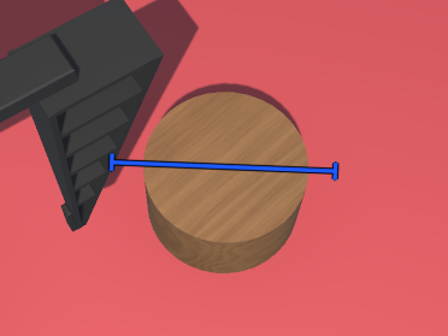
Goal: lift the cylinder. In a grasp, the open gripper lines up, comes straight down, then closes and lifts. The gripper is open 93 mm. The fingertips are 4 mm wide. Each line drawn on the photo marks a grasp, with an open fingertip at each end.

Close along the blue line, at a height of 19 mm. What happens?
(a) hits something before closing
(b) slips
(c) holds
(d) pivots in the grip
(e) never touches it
c
